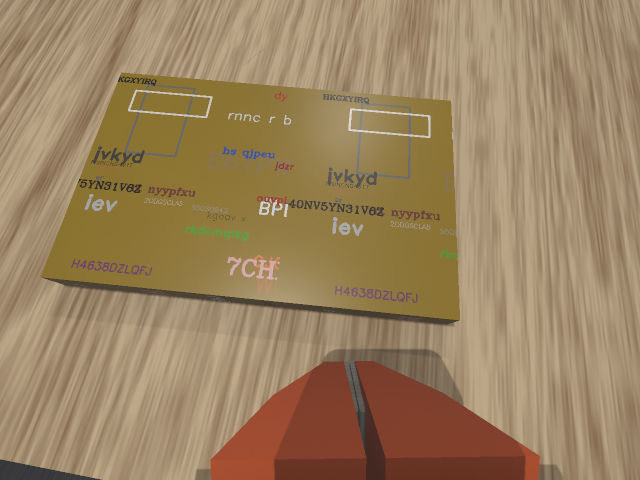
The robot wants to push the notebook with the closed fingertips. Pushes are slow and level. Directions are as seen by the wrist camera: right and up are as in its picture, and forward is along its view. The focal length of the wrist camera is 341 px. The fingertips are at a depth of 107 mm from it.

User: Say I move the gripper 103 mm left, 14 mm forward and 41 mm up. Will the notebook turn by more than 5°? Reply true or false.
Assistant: true

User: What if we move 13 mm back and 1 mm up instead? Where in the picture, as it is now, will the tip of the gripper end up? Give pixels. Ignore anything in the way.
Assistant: (352, 403)
